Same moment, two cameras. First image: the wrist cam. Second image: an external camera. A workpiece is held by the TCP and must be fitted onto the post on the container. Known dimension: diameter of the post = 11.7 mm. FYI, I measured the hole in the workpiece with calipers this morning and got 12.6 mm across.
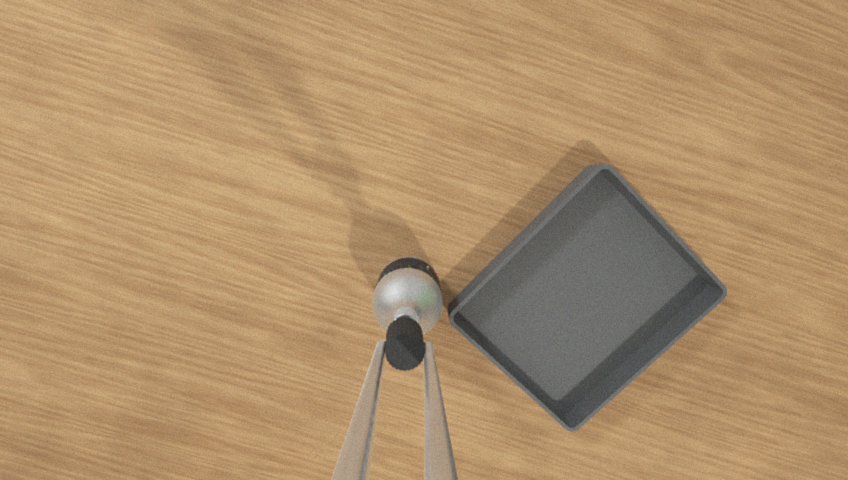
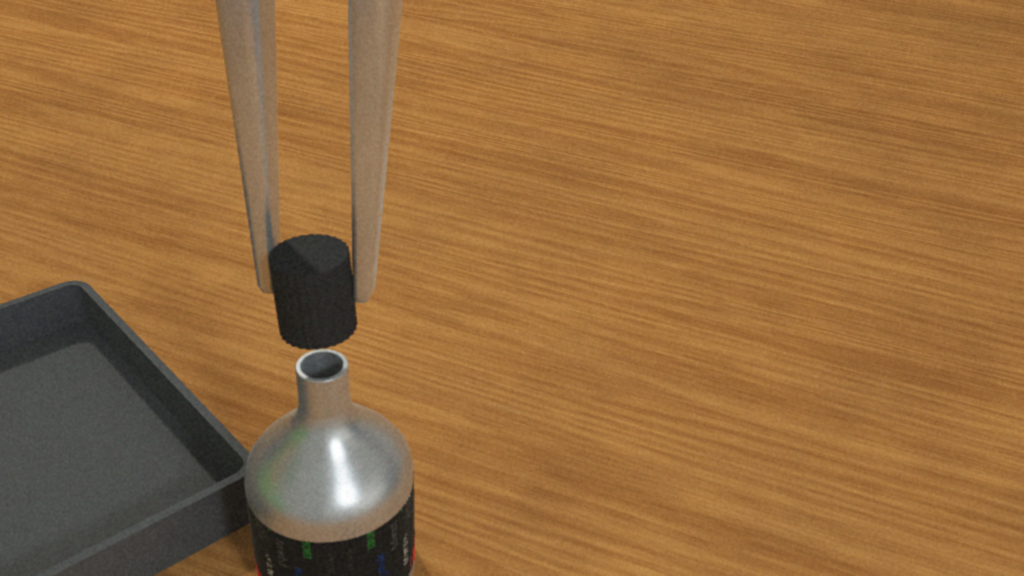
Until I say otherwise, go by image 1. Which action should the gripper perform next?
Tilt the workpiece's rear end 3 degrees to the left, pivoting on its leading end. Then slide it straight on.
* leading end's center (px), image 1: [404, 334]
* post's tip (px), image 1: [405, 325]
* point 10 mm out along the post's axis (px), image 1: [404, 333]
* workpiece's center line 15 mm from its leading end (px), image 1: [405, 348]
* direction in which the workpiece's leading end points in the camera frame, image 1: [-0.06, -0.19, 0.98]
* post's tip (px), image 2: [321, 364]
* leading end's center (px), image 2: [318, 327]
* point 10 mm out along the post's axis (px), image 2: [319, 328]
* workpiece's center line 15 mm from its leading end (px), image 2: [310, 268]
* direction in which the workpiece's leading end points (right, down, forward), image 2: [0.01, 0.84, 0.55]
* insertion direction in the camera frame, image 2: [-0.05, 0.82, 0.57]
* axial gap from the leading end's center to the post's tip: 10.6 mm
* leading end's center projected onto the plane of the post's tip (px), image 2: [321, 365]
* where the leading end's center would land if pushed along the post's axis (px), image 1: [405, 325]
